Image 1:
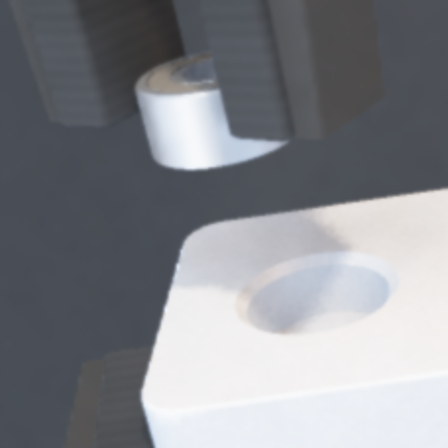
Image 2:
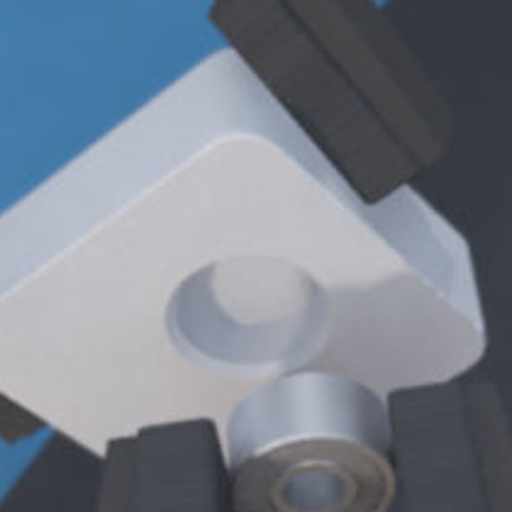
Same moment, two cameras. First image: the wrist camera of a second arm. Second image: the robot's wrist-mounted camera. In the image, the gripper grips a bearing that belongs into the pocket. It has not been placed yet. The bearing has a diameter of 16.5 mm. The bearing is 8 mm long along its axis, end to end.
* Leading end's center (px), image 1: [226, 138]
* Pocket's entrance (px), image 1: [316, 290]
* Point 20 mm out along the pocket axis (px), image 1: [286, 133]
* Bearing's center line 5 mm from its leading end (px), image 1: [216, 95]
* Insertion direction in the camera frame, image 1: [0.13, 0.90, 0.43]
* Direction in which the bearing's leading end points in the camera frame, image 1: [0.15, 0.90, 0.42]
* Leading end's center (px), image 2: [308, 429]
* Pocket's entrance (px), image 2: [251, 319]
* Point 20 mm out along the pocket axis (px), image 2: [255, 455]
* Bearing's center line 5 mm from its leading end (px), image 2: [311, 467]
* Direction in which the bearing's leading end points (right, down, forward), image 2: [-0.11, -0.67, 0.74]
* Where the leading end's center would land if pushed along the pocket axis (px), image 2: [299, 292]
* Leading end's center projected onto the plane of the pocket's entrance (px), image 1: [261, 296]

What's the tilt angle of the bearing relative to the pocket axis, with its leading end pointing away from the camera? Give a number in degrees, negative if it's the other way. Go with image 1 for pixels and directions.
-1

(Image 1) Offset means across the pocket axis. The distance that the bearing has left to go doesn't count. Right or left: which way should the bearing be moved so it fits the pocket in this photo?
right

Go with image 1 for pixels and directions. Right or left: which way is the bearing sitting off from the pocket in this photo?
left

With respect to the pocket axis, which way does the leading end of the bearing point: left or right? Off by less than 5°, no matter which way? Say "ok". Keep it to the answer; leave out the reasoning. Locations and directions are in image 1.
ok

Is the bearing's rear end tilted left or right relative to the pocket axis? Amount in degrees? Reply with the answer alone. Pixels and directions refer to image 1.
1° left

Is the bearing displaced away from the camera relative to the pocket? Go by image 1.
Yes

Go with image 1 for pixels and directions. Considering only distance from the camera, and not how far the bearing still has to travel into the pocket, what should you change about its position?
Move it closer to the camera

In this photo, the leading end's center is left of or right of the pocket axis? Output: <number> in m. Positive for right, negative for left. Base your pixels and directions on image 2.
0.0055
